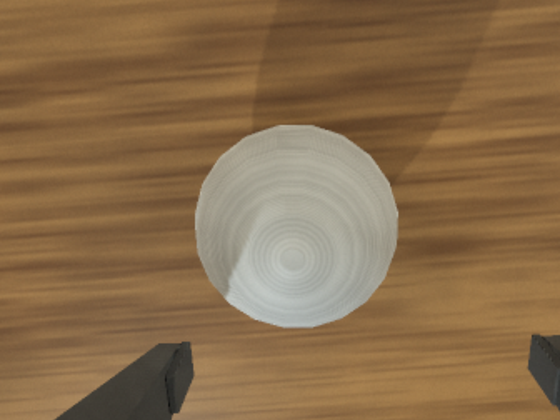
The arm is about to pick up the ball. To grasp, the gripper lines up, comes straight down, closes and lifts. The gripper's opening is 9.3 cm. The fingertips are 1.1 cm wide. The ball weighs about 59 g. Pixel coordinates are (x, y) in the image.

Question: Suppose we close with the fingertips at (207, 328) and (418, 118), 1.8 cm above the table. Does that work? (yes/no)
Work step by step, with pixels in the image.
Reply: Way in: clear.
The fingers overlap it by 4.0 cm from their tips.
Width at the pads: 5.7 cm
Once gripped, the pads press on it head-on.
Weight: about 59 g
Center of mass: (297, 227), 0.4 cm horizontally from the middle of where it's gripped
The pads can hold that.
Answer: yes
